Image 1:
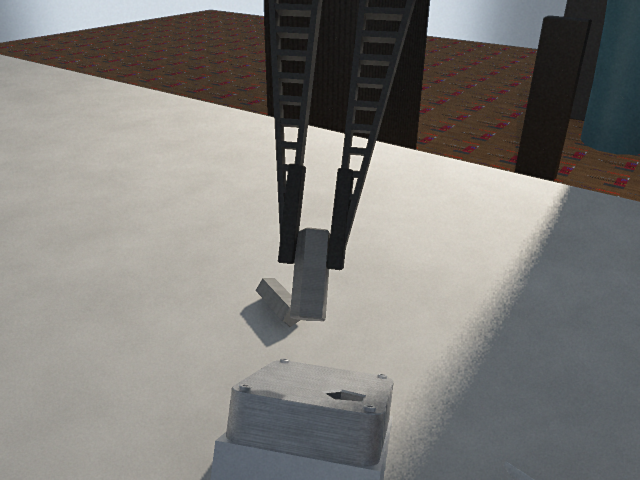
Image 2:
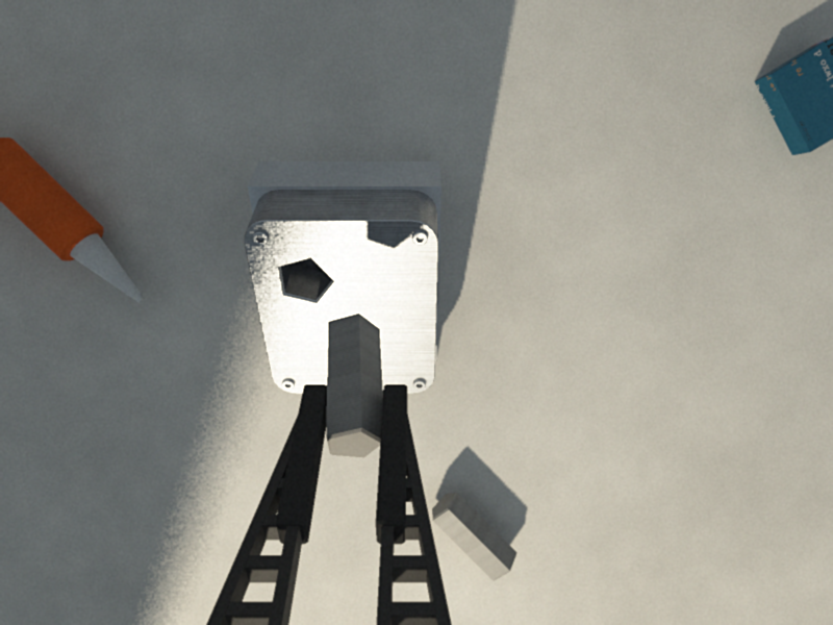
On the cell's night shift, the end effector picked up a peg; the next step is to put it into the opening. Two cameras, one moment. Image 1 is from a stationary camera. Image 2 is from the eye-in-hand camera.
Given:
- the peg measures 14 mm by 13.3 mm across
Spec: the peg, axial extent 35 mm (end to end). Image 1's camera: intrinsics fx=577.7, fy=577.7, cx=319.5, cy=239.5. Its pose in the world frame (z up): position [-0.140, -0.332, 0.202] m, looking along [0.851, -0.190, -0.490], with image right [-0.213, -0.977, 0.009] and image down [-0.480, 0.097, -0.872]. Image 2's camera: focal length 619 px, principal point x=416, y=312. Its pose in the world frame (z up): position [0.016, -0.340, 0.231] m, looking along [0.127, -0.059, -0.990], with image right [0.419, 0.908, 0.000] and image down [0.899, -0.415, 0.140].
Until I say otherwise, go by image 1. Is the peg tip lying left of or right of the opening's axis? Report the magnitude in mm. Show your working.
Leading end at x=308, y=319, opening at x=345, y=395
Gap along the axis ≈ 27.2 mm
Pushed straight in, it lands at x=299, y=390
Its miss has a component of 45.7 px left
Scale that way ≈ 2.62 px/mm
Offset = 45.7 / 2.62 = 17.4 mm
Final answer: 17.4 mm left
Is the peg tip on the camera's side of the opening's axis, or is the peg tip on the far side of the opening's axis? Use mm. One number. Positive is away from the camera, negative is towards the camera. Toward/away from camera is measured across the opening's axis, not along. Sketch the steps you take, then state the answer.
Image 1: leading end at x=308, y=319, opening at x=345, y=395
Image 2: leading end at x=352, y=328, opening at x=304, y=281
Let g be the gap along the axis, d the offset away from image 1's camera, and s the offset to the right in image 1
s ≈ -17.5 mm
In image 1 it looks 25.9 mm out along the axis: 0.97 g + 0.23 d + 0.01 s = 25.9
In image 2 it looks 9.4 mm out along the axis: 0.61 g + 0.71 d + 0.34 s = 9.4
Solving: g = 27.3 mm, d = -1.9 mm
Final answer: -1.9
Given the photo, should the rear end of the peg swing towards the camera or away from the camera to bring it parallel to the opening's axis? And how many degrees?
11 deg towards
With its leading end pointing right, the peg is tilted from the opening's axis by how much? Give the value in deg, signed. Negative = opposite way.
3
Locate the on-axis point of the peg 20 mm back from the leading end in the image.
x=312, y=268
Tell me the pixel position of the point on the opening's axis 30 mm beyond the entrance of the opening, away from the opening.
x=354, y=317
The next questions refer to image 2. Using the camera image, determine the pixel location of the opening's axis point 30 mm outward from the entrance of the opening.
x=289, y=347
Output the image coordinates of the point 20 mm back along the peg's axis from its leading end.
x=353, y=391
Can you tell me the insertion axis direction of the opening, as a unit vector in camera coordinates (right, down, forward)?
[0.00, -0.63, 0.77]
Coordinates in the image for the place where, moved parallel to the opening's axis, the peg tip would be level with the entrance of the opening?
x=359, y=269
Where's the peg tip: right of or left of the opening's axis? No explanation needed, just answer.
right
